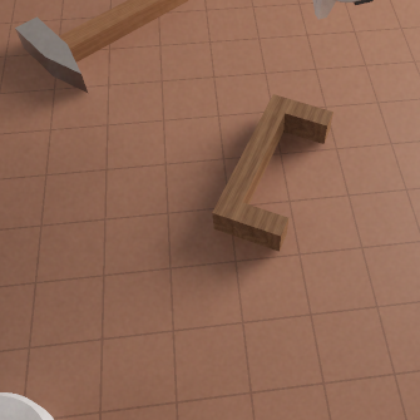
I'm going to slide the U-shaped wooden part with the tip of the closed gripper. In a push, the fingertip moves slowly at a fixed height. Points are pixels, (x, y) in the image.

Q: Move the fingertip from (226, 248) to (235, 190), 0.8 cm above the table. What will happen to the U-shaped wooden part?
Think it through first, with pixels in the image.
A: In the image, it goes mostly up.
The center of mass is at (266, 164). Projected to the push's height, it's at (265, 168).
The push's line passes left of the center of mass.
Pushing up, left of the center of mass, turns it clockwise.
Answer: It slides, and turns clockwise by about 10° (seen from above).
